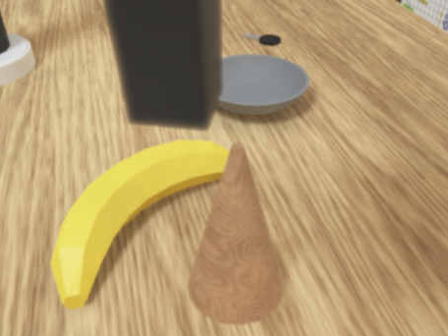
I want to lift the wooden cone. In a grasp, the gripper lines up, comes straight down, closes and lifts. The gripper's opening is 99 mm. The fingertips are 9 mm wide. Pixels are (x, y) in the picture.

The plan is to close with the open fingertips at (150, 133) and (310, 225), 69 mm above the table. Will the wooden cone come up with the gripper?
Yes
